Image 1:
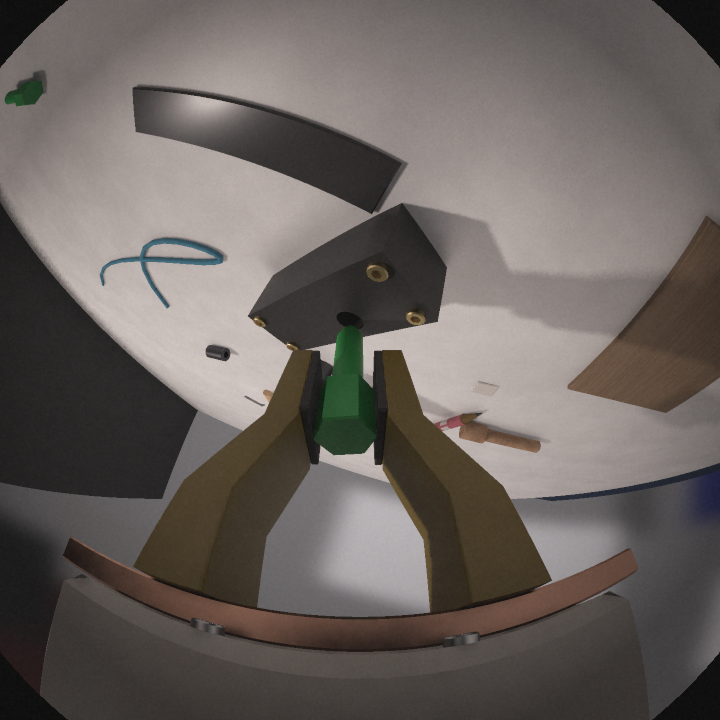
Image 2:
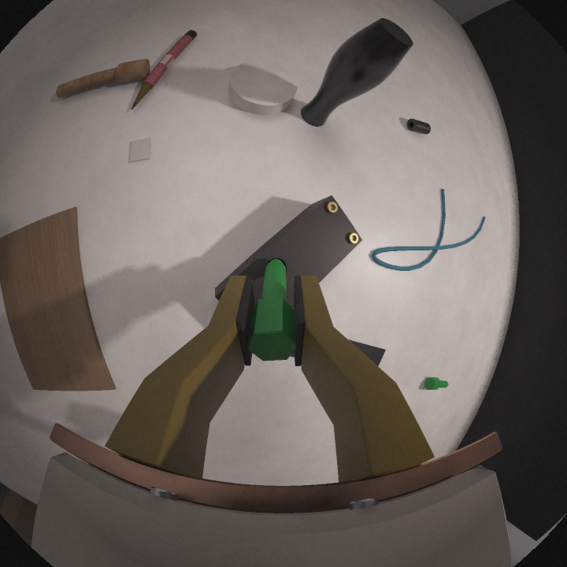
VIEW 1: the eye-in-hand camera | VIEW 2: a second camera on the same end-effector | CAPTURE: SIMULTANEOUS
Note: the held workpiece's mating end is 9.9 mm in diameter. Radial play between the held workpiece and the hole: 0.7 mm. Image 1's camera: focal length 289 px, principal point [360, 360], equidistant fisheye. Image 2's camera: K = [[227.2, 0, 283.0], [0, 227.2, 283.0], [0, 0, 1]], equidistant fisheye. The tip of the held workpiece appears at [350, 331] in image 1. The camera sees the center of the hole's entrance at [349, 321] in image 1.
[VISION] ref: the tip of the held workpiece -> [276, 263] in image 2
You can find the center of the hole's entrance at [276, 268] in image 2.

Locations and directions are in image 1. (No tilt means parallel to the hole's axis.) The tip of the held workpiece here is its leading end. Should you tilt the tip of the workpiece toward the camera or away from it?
toward

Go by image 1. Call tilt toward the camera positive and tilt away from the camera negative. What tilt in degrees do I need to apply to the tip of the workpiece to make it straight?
+31°

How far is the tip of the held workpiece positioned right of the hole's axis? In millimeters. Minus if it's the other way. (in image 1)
1.7

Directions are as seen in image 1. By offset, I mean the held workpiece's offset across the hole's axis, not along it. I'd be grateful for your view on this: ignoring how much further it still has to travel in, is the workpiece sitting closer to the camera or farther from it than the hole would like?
farther

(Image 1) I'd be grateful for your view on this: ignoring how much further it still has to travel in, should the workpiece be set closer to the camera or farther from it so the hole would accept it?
closer

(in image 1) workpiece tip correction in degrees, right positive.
9
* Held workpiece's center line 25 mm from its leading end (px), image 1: [348, 369]
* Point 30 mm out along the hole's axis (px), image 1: [323, 388]
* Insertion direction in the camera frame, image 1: [0.29, -0.85, 0.44]
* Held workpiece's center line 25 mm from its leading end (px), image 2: [274, 294]
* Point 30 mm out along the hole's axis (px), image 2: [296, 274]
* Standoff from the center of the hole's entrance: 3.1 mm
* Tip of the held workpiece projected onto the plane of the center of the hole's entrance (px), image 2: [274, 263]
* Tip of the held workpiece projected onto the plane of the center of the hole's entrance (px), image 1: [352, 325]
